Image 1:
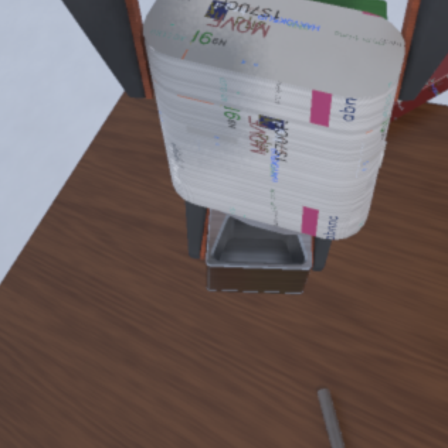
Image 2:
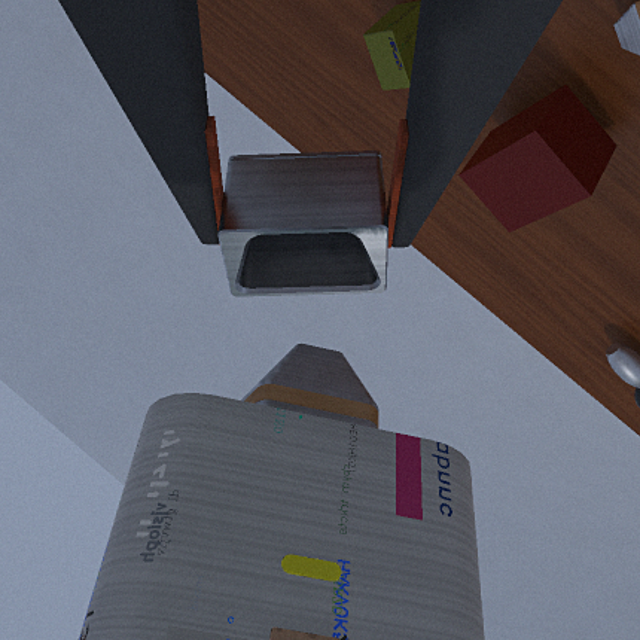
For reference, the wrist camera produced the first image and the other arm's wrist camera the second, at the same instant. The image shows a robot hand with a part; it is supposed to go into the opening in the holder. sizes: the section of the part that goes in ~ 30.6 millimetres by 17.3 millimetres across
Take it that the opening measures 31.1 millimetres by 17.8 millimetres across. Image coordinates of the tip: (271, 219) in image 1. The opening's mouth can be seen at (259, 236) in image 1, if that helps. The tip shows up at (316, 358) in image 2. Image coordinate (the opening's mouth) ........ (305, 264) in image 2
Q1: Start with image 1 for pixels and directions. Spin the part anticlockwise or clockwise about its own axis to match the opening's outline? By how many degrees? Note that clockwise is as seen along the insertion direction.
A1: 16° anticlockwise
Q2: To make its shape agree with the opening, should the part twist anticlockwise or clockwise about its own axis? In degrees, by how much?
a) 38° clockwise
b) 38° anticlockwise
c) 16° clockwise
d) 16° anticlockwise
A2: d
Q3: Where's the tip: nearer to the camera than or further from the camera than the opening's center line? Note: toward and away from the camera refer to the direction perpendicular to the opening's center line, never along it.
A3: nearer
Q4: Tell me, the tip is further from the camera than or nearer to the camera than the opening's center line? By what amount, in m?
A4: 0.0036 m nearer
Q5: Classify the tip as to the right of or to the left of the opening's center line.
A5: right
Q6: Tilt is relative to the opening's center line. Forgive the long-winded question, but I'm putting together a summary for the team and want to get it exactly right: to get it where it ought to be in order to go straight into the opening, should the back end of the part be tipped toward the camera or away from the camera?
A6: Toward
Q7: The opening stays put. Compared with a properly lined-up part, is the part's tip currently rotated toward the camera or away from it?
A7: The tip is rotated 3° toward the camera.
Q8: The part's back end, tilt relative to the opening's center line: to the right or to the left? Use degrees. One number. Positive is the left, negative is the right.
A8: 5
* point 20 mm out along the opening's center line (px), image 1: (264, 210)
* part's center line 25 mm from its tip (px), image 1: (271, 176)
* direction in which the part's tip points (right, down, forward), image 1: [-0.02, 0.65, 0.76]
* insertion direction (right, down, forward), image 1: [-0.10, 0.60, 0.80]
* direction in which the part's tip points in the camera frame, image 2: [0.08, -0.68, 0.73]
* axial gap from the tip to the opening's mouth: 0.0217 m
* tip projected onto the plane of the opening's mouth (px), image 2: (316, 275)
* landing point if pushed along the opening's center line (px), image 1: (266, 247)
